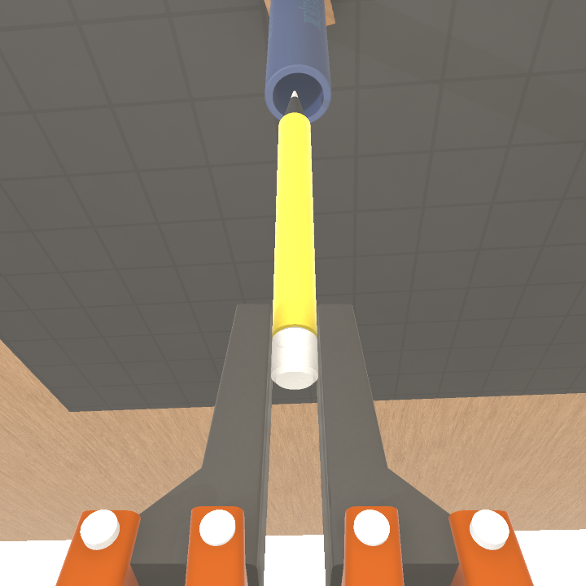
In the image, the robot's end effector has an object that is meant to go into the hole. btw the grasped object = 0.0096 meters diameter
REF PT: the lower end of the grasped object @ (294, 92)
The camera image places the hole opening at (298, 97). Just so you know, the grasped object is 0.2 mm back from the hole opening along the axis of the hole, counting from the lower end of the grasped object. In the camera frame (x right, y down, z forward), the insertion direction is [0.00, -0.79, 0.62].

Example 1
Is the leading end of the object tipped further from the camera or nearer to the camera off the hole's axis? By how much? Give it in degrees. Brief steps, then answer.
If it were straight, the object would be seen about 31° from end-on
It's seen about 31° from end-on
Its rear end leans 31 - 31 = 0°
Answer: 0°

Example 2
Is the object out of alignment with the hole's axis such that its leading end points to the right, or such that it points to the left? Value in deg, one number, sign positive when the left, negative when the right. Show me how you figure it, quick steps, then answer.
Leading end at (294, 92)
50 mm back along its center line: (294, 196)
If it were straight, that would be at (294, 196)
The difference has a component of 0.0 px to the right
At about 3.77 px/mm, that's 0.0 / 3.77 = 0.0 mm
Its rear end leans asin(0.0 / 50) = 0° that way
Answer: 0

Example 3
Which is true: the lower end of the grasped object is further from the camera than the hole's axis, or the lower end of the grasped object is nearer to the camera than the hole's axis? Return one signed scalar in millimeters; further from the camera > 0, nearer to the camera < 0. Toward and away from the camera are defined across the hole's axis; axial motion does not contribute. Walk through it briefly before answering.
Leading end at (294, 92), hole at (298, 97)
Gap along the axis ≈ 0.2 mm
Pushed straight in, it lands at (294, 91)
Its miss has a component of 5.1 px nearer to the camera
Scale that way ≈ 2.81 px/mm
Offset = 5.1 / 2.81 = 1.8 mm
Answer: -1.8
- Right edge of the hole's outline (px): (323, 96)
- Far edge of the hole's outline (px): (298, 119)
